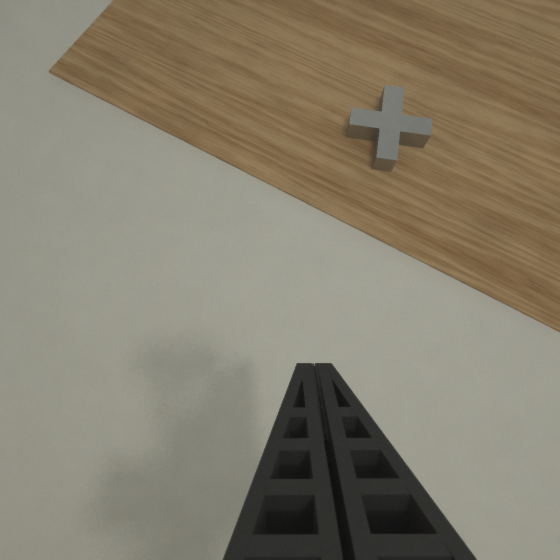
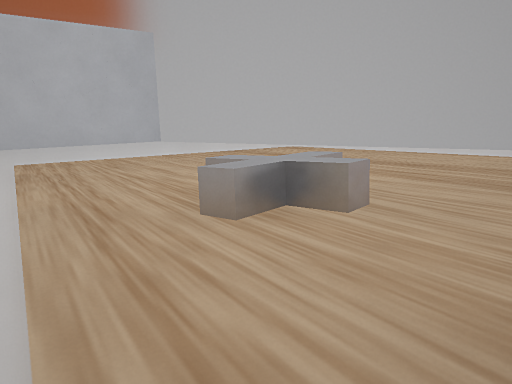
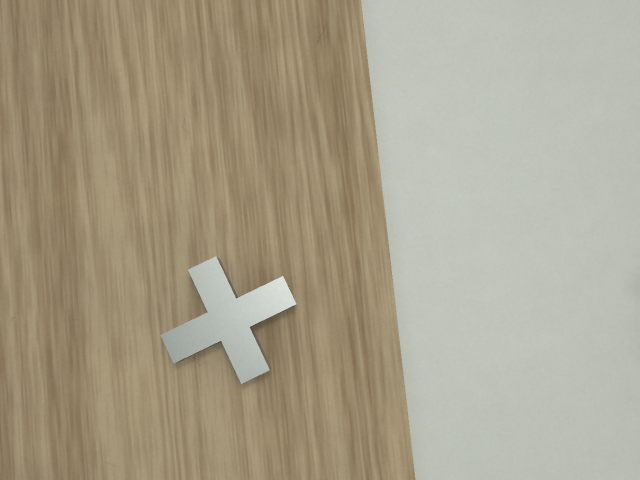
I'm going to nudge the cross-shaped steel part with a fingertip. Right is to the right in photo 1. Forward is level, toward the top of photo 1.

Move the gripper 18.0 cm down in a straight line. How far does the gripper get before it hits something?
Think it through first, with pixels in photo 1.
Path of the gripper's tip: [313, 385] to [295, 377]
Height above the table: 17.0 cm to -0.9 cm
After 16.6 cm, a finger hits the table at [300, 387].
Answer: About 16.6 cm
